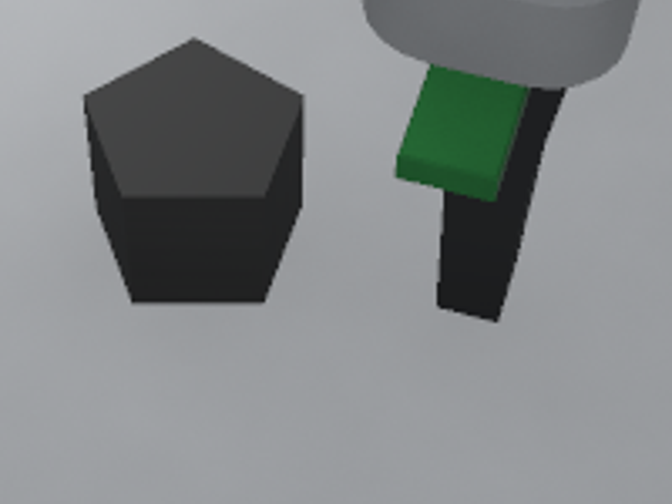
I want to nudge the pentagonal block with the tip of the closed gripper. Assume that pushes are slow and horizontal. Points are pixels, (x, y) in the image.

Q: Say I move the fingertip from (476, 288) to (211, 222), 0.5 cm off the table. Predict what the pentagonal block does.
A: It slides along with almost no turn.
